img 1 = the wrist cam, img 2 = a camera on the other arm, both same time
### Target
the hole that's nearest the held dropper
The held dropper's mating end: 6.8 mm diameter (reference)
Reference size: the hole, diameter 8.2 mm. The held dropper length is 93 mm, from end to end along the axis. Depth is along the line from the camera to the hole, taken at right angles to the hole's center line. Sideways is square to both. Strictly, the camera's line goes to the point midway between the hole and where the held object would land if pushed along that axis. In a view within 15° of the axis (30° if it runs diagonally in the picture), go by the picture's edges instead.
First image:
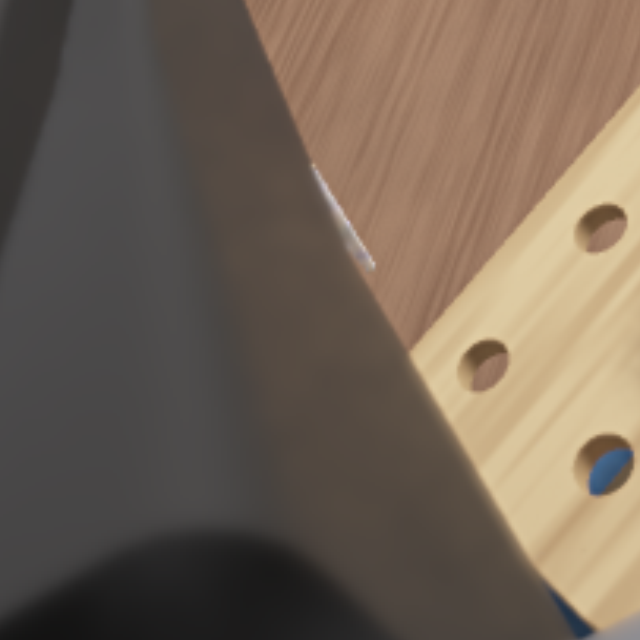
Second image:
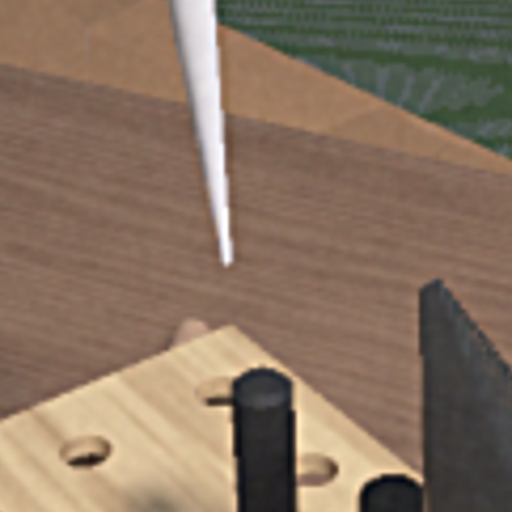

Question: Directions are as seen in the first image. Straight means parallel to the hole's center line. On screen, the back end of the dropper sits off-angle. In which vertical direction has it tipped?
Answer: Up
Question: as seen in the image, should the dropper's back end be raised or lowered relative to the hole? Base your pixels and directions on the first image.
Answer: it should be lowered.
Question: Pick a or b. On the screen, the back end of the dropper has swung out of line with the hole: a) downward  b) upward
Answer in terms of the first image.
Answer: b
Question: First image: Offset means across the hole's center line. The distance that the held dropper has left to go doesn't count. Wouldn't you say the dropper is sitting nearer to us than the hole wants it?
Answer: No
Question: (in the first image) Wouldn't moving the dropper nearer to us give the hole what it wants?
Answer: Yes
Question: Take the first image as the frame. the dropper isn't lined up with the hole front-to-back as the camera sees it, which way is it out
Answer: back, away from the camera
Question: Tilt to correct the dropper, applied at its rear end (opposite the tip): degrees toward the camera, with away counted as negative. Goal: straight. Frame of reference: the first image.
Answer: -7.3°
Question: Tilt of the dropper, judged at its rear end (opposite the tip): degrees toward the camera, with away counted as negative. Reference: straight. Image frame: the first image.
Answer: 7.3°
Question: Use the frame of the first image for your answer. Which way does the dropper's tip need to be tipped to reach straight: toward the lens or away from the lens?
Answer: Toward the lens, by 7.3°.
